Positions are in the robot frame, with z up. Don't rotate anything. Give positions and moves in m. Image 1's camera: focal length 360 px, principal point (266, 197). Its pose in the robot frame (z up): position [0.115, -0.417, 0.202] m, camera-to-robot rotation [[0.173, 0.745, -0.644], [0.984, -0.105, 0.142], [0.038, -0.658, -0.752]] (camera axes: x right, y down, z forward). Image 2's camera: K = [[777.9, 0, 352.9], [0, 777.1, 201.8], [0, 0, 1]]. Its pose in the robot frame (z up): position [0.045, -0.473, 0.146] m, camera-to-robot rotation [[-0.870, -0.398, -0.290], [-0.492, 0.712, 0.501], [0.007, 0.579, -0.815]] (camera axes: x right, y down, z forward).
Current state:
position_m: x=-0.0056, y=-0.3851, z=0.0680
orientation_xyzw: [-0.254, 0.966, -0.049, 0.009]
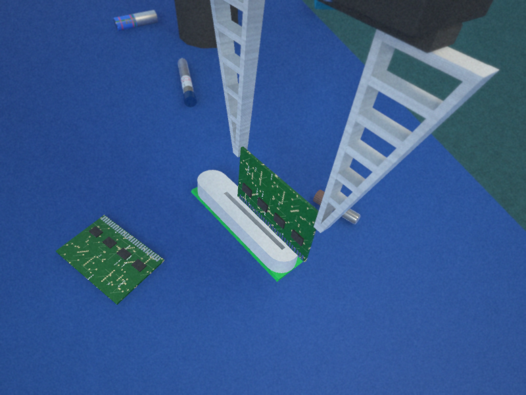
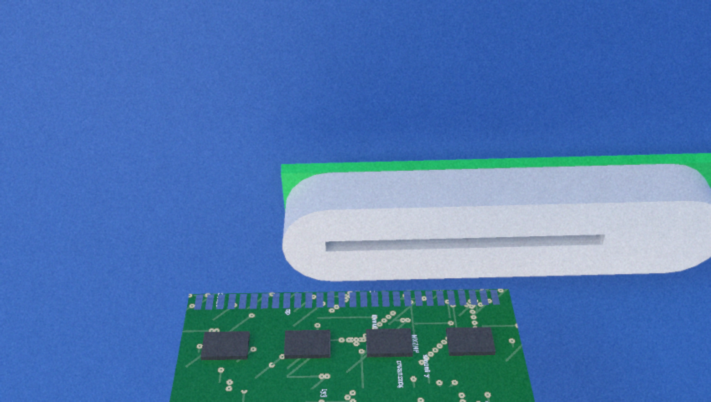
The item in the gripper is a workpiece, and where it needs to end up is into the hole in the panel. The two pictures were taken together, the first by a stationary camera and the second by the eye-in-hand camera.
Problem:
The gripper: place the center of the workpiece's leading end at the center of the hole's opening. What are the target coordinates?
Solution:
x=-0.0313, y=-0.3906, z=0.0432
